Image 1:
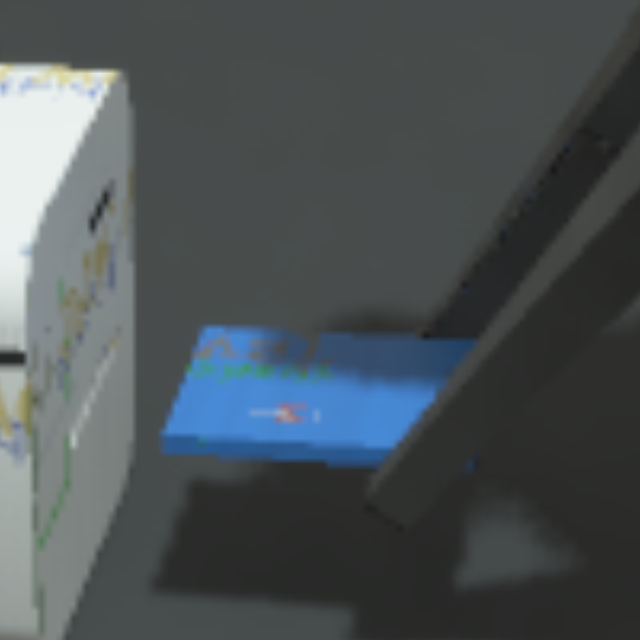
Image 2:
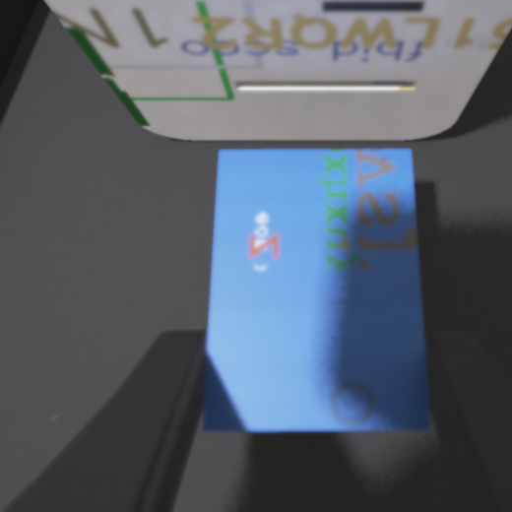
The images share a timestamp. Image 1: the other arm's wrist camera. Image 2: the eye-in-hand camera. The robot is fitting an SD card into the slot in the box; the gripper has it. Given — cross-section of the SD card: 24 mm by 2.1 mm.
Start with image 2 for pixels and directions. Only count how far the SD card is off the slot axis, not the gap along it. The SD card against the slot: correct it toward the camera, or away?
away
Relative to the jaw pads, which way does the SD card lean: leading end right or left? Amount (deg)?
0°
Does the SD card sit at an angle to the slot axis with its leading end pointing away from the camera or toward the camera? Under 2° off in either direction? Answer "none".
none
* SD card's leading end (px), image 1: [183, 388]
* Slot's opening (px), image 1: [94, 384]
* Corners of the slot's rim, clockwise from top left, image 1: [118, 322], [118, 342], [70, 450], [69, 429]
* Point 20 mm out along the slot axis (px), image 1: [280, 399]
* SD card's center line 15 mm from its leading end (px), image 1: [325, 395]
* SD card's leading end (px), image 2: [315, 151]
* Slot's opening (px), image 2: [325, 85]
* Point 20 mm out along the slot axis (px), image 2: [325, 231]
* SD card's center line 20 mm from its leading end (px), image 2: [315, 314]
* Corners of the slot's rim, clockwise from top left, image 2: [233, 81], [417, 81], [414, 89], [235, 89]
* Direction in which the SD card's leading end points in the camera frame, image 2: [-0.01, -0.94, 0.35]
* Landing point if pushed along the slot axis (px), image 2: [315, 81]
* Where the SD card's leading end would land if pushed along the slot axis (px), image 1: [91, 381]
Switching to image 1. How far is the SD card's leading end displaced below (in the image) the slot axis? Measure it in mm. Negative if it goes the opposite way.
0
